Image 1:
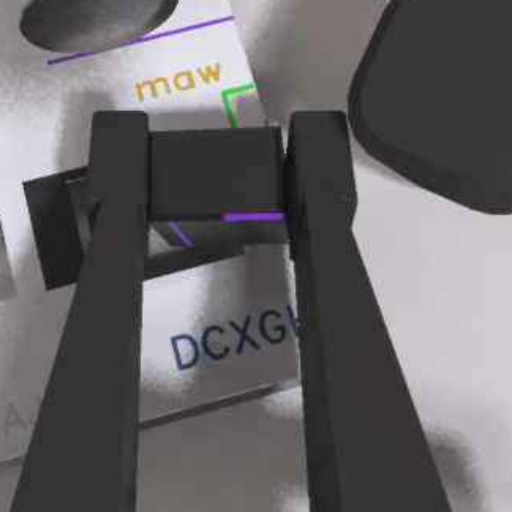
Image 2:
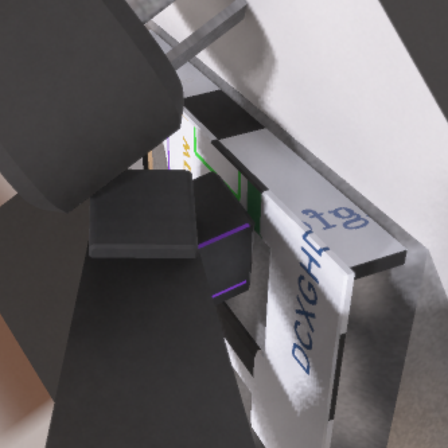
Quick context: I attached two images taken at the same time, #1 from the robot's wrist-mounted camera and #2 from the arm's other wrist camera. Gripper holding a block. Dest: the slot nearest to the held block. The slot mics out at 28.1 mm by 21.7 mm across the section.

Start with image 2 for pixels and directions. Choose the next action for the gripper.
Tilt the block's tail end 7 degrees up in the image and 4 degrees closer to the camera, pivoting on its leading end. Twist it 15 degrees counterclockwise, as seen from its tail end. Move the block 8.6 mm down in the image and 10.3 mm farther from the camera. Then slide it straight in.
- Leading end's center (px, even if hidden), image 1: (229, 206)
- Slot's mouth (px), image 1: (154, 216)
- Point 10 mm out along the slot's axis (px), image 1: (152, 201)
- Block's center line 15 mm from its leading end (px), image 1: (220, 188)
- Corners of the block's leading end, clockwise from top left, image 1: (177, 174), (281, 170), (283, 239), (177, 242)
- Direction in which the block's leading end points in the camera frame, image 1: [0.13, 0.24, 0.96]
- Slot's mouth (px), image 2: (237, 275)
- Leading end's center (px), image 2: (235, 230)
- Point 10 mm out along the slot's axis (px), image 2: (192, 289)
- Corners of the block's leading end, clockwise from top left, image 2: (219, 175), (254, 222), (250, 282), (219, 237)
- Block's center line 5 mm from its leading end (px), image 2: (212, 240)
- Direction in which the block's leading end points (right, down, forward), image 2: [0.90, -0.39, 0.17]
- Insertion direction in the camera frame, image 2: [0.94, -0.27, 0.23]
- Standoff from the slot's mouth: 1.8 mm
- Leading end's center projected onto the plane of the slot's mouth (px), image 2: (244, 227)
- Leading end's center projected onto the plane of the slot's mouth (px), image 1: (228, 208)
